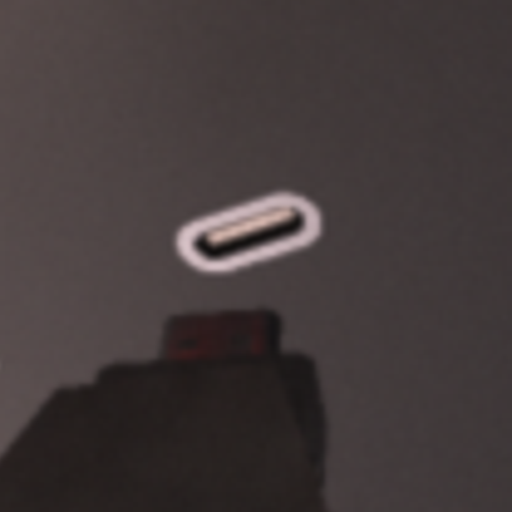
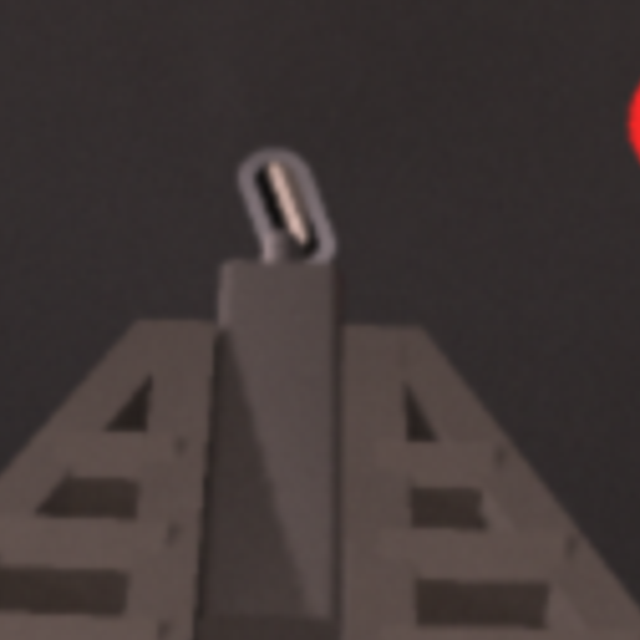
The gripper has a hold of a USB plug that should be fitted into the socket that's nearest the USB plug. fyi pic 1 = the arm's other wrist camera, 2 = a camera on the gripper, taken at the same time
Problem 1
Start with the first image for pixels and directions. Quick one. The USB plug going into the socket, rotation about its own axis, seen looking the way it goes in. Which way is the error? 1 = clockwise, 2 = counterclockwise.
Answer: 1
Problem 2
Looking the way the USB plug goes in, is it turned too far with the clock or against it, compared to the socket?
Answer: With it
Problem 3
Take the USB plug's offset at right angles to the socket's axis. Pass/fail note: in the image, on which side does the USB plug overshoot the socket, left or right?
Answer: Left
